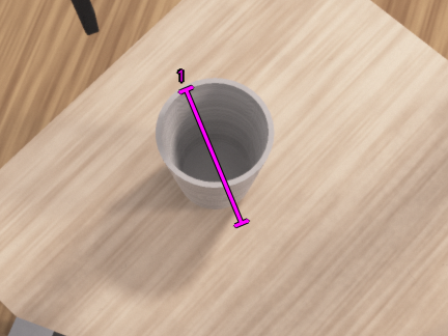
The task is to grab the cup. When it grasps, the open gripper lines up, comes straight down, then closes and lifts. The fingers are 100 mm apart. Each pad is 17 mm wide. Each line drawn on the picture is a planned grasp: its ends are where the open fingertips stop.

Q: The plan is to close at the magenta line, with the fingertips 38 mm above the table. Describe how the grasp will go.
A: It's held firmly, and lifts cleanly.
